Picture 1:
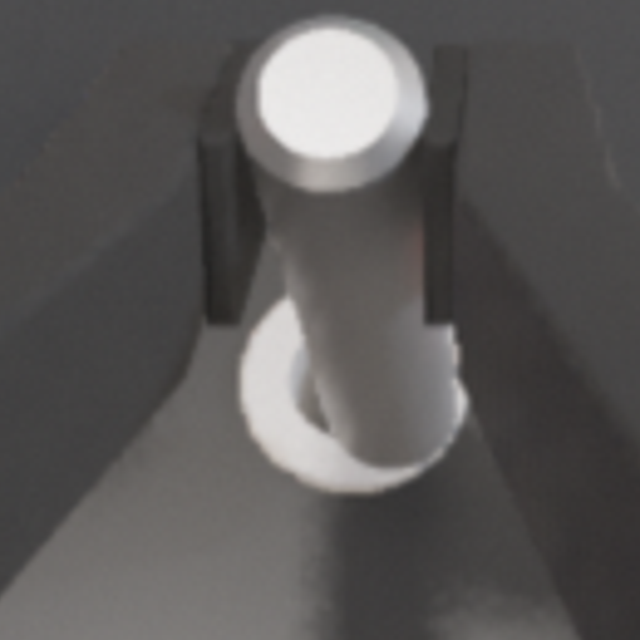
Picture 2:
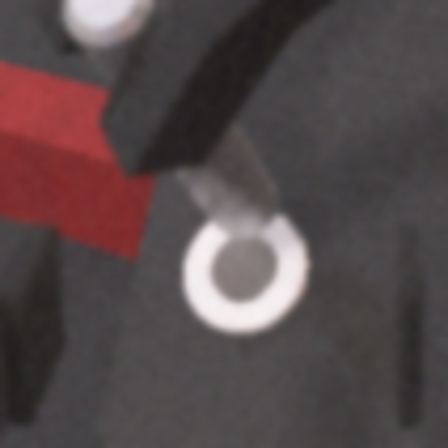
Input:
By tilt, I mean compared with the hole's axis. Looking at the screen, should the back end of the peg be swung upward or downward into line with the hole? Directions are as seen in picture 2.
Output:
downward
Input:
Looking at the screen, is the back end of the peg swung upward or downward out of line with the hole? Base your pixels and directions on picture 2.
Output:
upward
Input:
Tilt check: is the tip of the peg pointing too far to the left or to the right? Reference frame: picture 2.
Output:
left
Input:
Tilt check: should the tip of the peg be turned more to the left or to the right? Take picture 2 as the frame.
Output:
right
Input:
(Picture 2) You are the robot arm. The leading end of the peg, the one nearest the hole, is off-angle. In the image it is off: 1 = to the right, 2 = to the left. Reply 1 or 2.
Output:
2
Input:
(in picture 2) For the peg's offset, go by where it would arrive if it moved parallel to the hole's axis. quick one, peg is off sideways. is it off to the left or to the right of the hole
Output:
to the right
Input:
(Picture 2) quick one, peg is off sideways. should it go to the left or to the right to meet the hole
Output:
to the left
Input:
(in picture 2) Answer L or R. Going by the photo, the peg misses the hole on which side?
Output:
R
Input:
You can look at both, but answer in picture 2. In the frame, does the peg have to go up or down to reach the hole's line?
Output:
It has to go down in the frame.
